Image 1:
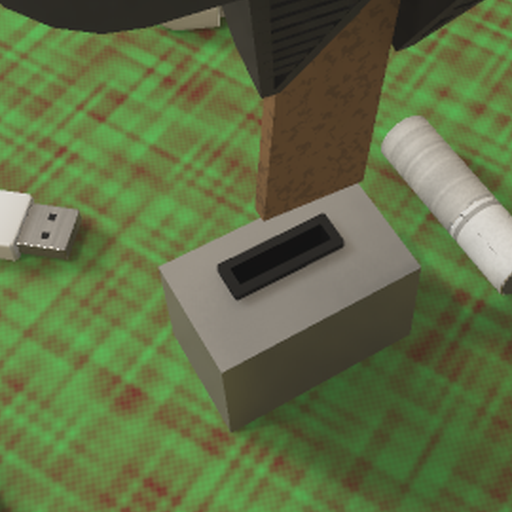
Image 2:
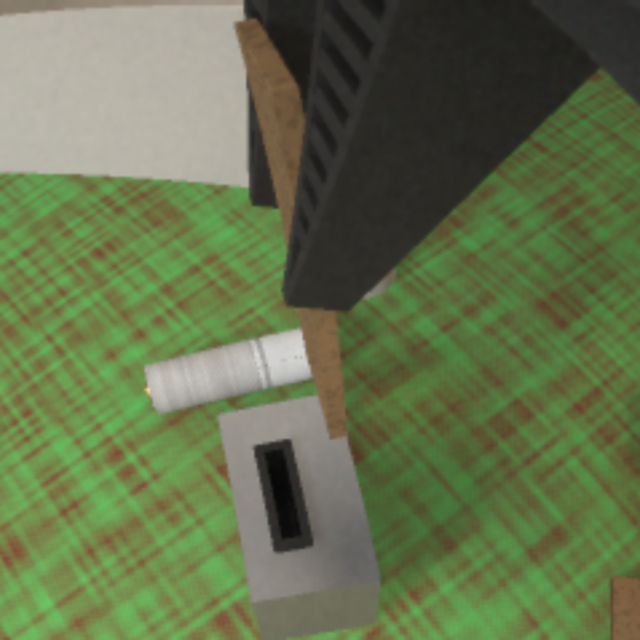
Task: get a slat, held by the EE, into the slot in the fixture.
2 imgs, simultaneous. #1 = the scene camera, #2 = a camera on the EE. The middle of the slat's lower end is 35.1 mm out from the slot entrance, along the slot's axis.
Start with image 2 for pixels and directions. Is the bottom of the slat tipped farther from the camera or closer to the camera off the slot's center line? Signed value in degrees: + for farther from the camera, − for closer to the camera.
-6.4
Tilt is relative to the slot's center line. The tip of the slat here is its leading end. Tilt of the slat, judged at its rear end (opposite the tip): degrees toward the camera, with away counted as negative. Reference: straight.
-6.4°
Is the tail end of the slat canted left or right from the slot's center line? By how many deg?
Left, 1.3°
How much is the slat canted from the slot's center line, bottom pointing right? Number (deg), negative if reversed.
1.3
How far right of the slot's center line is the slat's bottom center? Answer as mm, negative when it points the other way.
11.1
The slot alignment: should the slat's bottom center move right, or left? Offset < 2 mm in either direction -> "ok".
Left
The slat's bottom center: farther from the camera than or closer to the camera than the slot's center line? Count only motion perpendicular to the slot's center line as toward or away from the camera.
Farther
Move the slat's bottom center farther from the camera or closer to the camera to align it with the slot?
Closer
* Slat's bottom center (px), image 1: (309, 195)
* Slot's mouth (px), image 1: (281, 253)
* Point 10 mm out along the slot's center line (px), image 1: (280, 227)
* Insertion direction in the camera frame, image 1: [-0.05, 0.57, 0.82]
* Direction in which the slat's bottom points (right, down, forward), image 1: [-0.13, 0.62, 0.77]
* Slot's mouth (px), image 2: (282, 492)
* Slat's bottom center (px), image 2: (326, 394)
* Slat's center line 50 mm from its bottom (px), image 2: (289, 168)
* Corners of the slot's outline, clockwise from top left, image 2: (263, 452), (283, 448), (302, 536), (281, 539)
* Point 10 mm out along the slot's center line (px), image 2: (279, 471)
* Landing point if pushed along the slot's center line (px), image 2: (331, 482)
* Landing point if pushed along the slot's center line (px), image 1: (309, 292)
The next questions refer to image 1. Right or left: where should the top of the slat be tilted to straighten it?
left
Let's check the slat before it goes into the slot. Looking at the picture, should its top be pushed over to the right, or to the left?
Left
